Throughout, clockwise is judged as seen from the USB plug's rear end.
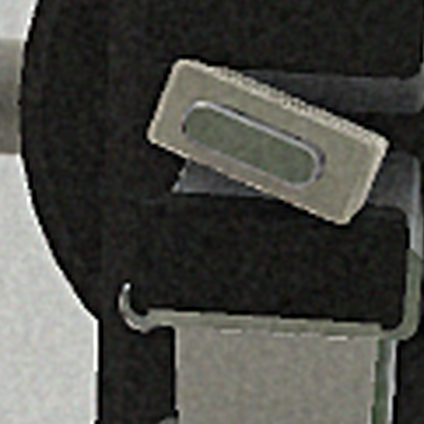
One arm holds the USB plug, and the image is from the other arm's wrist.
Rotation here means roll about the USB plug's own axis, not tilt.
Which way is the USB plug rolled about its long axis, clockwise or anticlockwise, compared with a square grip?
Anticlockwise
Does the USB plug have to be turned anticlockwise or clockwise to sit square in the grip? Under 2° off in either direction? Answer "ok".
Clockwise
